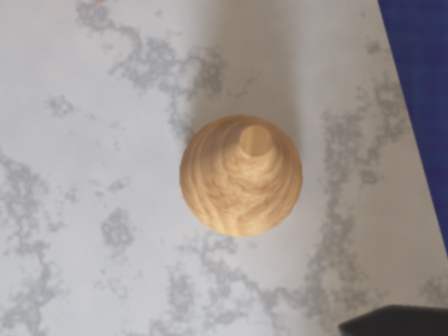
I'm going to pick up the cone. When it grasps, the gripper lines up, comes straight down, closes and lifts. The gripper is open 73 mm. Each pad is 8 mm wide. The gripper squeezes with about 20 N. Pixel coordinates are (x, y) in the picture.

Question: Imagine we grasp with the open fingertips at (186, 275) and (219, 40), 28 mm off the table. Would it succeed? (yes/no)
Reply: no
